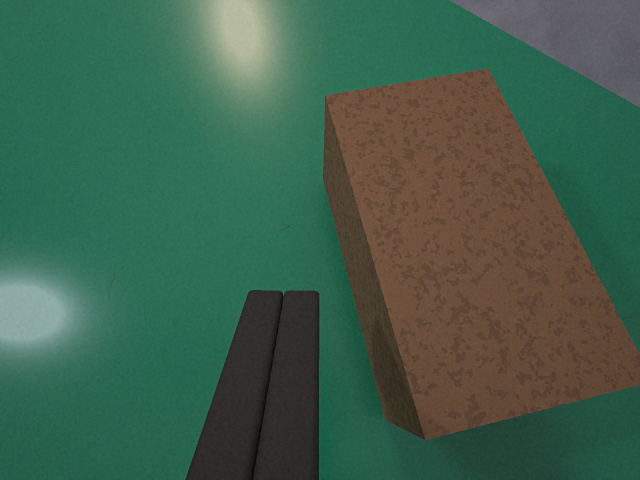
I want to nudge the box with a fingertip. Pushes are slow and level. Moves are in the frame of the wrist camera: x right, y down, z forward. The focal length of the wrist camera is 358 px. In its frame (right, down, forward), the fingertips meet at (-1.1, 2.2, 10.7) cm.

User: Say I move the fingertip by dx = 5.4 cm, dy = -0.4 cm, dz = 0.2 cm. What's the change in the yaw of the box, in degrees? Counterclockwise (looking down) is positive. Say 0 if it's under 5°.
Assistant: 26

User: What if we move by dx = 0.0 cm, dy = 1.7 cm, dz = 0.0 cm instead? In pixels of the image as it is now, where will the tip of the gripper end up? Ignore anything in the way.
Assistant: (284, 370)

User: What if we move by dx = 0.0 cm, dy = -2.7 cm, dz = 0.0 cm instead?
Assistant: (284, 224)
